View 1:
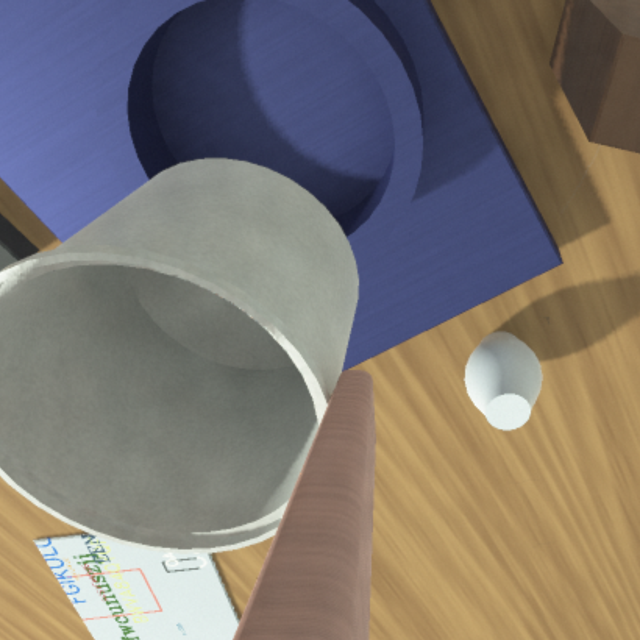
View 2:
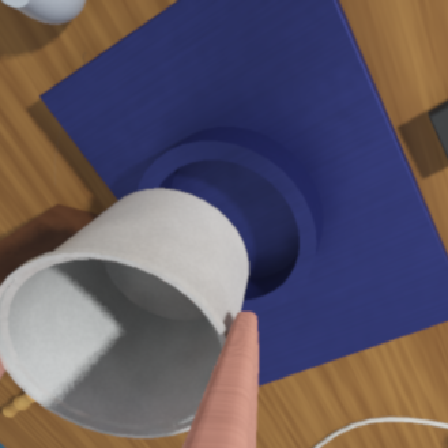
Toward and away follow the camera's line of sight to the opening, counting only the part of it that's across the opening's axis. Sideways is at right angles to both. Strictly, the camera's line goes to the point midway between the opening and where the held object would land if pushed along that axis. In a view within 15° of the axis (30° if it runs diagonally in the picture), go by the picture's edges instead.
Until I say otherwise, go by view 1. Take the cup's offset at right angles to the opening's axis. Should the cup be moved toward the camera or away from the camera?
toward the camera
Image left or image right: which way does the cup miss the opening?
Image right
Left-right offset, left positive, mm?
-7 mm
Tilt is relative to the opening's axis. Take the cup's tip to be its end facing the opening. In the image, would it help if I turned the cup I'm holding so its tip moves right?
No
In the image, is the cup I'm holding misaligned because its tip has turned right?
Yes
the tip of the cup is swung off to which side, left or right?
right
